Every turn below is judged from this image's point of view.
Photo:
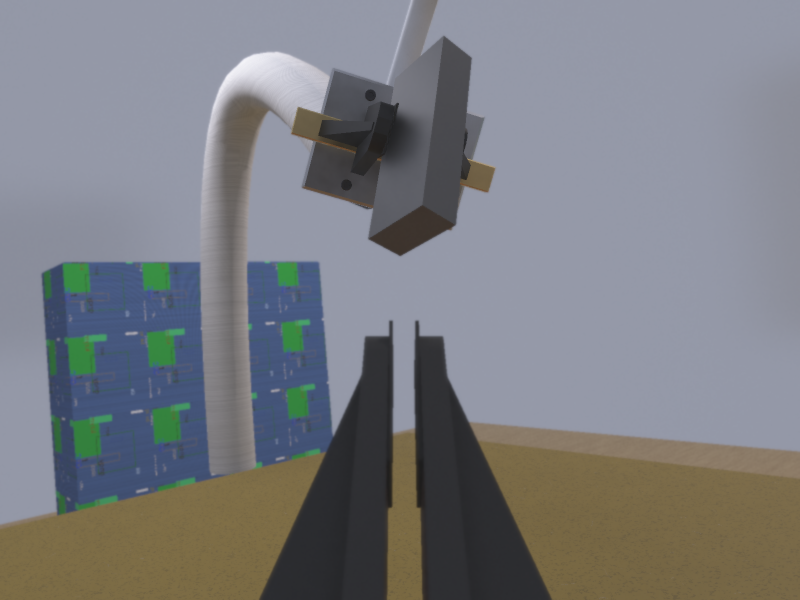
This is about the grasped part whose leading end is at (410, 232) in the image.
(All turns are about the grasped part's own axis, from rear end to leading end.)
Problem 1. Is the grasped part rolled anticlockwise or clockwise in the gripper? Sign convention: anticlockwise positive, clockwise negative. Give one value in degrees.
-24
